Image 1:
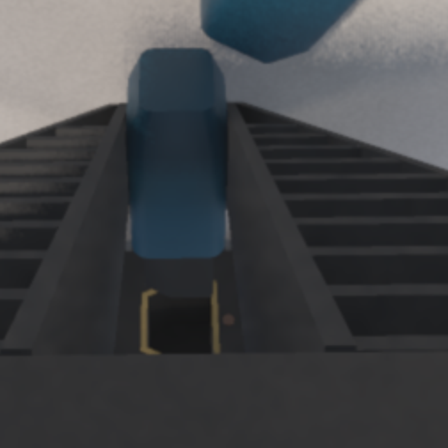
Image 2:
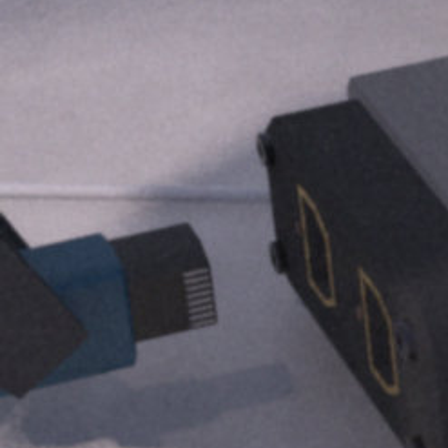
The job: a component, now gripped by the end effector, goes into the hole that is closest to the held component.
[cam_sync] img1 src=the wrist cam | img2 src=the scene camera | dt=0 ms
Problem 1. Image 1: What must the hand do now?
It's lined up and straight, so guide it straight in.
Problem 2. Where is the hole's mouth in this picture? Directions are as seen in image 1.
(179, 321)
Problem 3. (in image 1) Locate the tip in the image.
(178, 262)
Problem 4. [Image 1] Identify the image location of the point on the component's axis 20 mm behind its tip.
(177, 183)
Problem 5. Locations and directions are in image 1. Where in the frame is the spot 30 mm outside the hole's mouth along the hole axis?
(178, 213)
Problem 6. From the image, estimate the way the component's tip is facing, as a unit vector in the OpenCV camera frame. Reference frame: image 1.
[0.01, 0.76, 0.64]
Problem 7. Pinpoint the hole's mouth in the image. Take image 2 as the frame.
(317, 252)
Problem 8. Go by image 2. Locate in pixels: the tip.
(204, 278)
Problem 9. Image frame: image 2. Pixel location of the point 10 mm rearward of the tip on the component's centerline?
(137, 294)
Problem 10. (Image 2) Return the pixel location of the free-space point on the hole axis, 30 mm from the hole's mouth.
(118, 298)
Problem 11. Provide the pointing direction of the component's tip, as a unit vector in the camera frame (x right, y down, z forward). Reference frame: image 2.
[0.90, -0.22, 0.37]
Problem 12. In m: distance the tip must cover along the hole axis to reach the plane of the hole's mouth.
0.017 m
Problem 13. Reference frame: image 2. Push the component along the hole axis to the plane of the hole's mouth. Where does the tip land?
(317, 252)
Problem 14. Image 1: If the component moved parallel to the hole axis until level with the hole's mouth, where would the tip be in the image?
(179, 321)
